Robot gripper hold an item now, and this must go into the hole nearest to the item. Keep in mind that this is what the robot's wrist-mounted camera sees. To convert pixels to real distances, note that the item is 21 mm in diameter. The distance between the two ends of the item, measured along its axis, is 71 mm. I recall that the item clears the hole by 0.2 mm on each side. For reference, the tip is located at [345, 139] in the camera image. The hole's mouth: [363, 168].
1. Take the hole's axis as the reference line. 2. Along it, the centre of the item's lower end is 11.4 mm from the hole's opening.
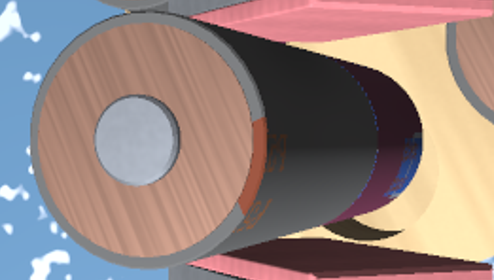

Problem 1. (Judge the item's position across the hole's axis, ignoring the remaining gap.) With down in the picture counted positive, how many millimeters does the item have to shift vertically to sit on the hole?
4.2 mm
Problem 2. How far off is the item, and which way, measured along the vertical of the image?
4.2 mm toward the top
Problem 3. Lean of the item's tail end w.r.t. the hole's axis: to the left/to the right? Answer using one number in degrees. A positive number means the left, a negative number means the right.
0
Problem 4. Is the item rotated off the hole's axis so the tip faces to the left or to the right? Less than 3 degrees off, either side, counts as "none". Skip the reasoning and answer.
none
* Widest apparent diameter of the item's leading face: 151 px
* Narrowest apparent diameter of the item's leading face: 150 px
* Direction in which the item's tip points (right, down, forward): [0.45, 0.00, 0.89]
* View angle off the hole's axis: 13 degrees
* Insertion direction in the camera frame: [0.45, 0.00, 0.89]
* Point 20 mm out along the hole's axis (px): [329, 172]
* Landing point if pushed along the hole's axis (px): [364, 139]
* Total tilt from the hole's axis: 0 degrees
